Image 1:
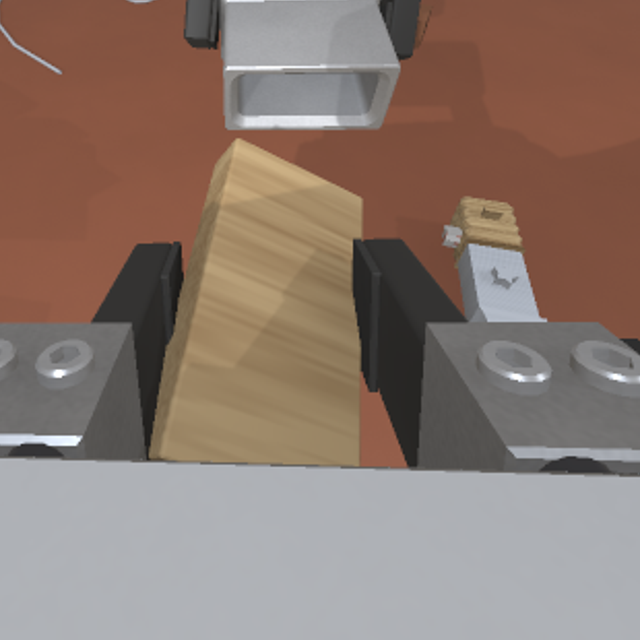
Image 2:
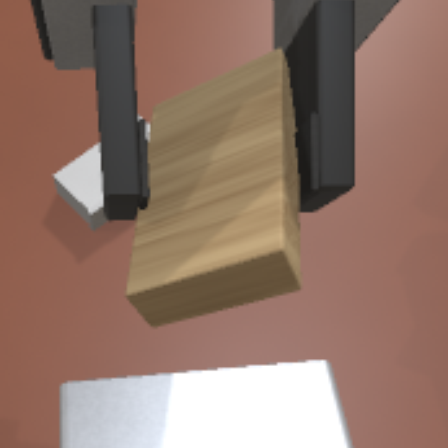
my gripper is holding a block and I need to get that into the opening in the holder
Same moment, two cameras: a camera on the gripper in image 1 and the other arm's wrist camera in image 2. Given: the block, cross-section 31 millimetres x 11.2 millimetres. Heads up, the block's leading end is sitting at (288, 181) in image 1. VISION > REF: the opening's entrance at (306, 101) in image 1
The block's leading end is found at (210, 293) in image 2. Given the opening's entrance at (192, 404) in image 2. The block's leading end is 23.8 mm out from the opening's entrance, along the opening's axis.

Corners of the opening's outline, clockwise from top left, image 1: (238, 80), (382, 78), (370, 120), (238, 121)
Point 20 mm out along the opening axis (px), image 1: (315, 162)
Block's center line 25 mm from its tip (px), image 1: (273, 286)
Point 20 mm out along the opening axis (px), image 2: (179, 306)
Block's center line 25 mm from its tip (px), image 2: (216, 197)
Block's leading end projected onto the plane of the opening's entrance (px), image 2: (229, 405)
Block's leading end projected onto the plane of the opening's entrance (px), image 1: (281, 106)
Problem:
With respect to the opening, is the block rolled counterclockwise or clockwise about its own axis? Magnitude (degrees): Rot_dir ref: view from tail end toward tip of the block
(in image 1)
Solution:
27 degrees clockwise
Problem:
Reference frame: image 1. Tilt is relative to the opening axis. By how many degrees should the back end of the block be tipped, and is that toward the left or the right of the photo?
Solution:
10°, toward the right.
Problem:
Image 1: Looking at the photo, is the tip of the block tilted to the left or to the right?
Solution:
To the right.
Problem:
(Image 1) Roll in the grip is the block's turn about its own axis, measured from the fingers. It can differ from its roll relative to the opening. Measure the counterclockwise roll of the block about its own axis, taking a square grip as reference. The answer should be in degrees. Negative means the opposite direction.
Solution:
-30
